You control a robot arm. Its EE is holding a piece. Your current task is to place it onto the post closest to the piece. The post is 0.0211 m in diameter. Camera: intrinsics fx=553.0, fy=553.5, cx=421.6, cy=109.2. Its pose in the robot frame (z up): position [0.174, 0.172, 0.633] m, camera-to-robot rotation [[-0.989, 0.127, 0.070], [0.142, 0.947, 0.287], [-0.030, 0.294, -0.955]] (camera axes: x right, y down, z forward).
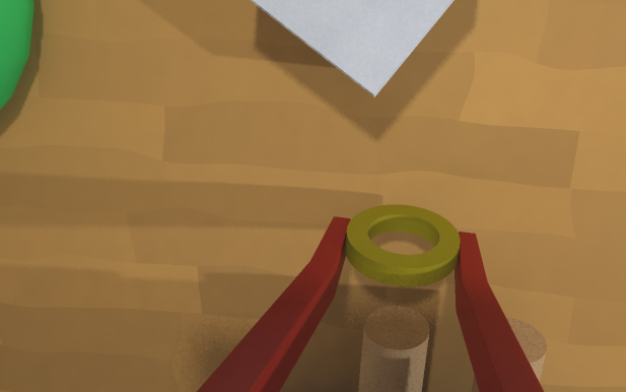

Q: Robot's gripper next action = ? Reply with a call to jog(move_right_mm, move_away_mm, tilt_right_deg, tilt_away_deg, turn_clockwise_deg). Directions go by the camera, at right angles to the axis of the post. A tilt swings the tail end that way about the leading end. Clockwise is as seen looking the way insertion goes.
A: jog(1.1, -0.8, -1, 2, 0)
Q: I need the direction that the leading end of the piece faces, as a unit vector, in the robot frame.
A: [0.26, 0.97, -0.04]
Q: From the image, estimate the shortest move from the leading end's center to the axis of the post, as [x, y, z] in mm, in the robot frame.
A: [-1.1, 0.3, 0.8]
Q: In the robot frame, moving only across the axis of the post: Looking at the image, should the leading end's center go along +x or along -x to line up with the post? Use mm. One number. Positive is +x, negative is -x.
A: -1.1
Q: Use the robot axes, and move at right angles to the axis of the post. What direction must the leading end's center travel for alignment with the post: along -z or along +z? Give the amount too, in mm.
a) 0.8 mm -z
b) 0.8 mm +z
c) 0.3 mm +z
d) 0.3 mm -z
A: b
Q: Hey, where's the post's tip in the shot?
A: [396, 326]
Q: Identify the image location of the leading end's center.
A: [401, 251]
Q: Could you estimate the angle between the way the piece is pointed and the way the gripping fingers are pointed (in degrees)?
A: 90 deg
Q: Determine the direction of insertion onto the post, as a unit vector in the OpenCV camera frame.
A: [-0.10, 0.95, 0.30]
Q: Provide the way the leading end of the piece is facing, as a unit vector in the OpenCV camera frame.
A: [-0.12, 0.94, 0.33]
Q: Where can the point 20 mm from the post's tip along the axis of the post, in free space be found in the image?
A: [402, 272]
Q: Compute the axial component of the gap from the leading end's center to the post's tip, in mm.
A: 27.0 mm
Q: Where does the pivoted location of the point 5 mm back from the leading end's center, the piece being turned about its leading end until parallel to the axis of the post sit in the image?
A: [403, 237]
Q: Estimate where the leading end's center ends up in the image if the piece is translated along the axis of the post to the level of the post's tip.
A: [393, 324]
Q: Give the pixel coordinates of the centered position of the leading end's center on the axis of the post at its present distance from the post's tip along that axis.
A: [404, 253]
